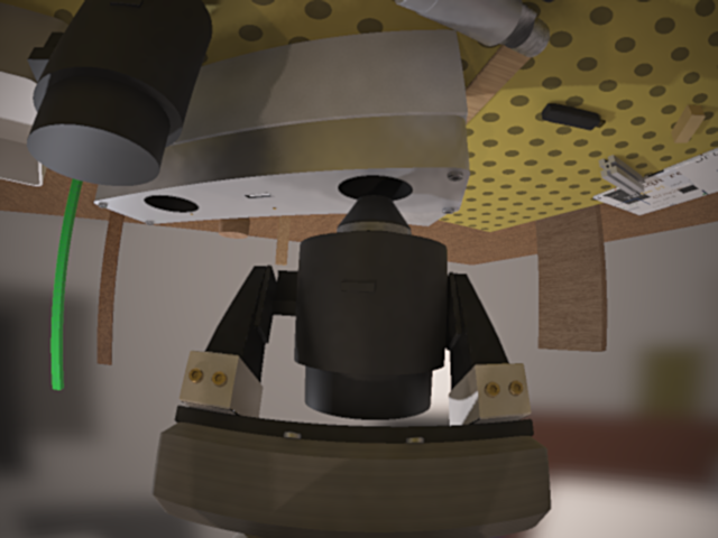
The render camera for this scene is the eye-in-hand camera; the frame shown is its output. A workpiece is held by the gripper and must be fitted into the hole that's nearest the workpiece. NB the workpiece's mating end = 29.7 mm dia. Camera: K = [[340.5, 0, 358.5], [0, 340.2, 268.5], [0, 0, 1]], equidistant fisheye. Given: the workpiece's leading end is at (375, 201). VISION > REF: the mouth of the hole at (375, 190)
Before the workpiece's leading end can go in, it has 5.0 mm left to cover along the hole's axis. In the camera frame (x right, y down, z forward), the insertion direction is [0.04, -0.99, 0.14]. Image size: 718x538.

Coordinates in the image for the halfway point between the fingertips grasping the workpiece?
(360, 279)

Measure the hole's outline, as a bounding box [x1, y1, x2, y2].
[337, 174, 412, 202]

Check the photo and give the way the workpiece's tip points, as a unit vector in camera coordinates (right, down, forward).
[0.04, -0.99, 0.14]

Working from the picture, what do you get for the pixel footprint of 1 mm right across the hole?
2.4

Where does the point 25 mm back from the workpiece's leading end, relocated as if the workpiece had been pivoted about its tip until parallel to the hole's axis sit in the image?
(373, 261)

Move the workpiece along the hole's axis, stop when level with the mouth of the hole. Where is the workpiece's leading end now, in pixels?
(375, 190)
